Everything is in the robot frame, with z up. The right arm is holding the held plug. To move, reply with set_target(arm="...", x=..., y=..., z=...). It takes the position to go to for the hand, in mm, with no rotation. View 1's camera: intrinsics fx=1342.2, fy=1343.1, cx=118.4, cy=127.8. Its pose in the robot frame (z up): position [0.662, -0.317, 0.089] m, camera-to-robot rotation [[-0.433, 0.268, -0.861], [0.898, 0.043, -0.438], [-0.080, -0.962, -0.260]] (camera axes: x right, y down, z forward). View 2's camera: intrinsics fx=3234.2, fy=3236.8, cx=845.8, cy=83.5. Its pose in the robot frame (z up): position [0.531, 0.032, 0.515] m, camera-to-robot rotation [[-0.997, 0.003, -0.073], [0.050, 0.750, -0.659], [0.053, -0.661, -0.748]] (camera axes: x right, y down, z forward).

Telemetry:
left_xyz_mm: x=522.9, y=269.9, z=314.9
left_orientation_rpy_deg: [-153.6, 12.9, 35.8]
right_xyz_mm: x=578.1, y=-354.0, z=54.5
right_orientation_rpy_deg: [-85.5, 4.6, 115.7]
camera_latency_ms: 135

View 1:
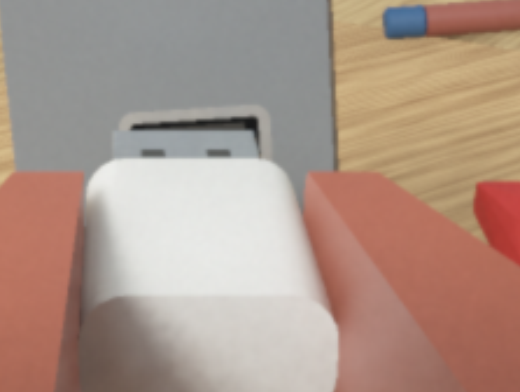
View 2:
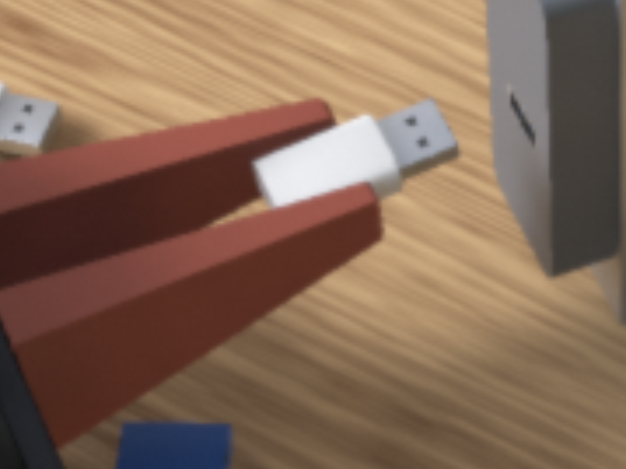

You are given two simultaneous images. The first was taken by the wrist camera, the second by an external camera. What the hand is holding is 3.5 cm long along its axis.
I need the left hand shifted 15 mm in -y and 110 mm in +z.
set_target(arm="left", x=522.9, y=254.9, z=424.9)
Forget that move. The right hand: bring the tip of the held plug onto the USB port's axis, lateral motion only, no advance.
set_target(arm="right", x=577.7, y=-353.1, z=51.1)
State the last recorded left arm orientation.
[-153.6, 12.9, 35.8]
